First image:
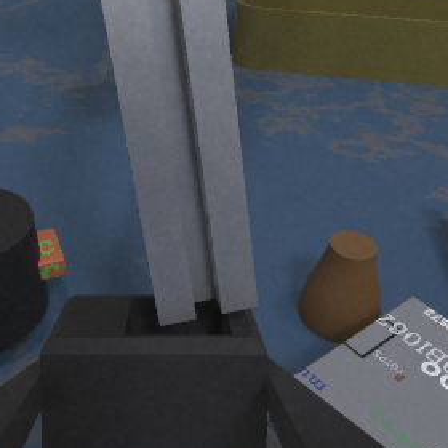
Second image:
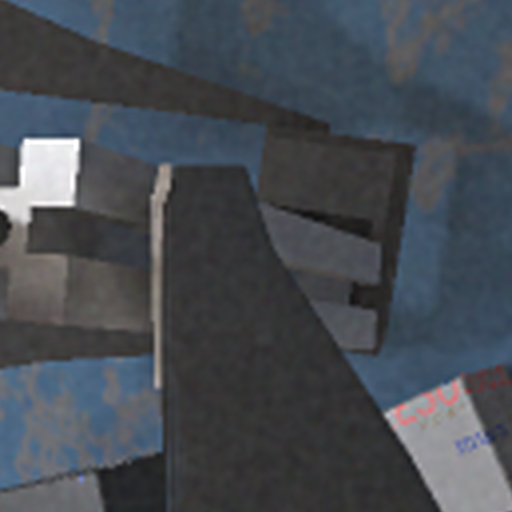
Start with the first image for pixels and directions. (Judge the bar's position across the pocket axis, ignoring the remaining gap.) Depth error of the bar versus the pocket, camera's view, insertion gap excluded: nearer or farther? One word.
farther
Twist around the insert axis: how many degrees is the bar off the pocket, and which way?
6°, counterclockwise
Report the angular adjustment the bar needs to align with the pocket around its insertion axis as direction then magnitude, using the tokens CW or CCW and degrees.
CW 6
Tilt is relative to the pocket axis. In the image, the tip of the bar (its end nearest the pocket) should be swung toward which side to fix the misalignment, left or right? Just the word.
left
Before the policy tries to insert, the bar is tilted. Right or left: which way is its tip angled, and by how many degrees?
Right, 8 degrees
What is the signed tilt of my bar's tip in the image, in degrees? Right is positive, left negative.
8°
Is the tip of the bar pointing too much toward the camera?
No
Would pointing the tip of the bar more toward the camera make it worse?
No
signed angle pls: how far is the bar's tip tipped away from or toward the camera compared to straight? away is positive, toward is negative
+15°
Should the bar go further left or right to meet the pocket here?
left
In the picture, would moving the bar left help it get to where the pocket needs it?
Yes
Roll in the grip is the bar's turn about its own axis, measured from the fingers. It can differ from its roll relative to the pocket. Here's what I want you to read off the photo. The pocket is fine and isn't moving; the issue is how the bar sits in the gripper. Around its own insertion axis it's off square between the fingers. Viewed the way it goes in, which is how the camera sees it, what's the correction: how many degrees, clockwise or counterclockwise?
5 degrees counterclockwise
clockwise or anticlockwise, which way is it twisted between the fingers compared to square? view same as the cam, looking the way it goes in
clockwise
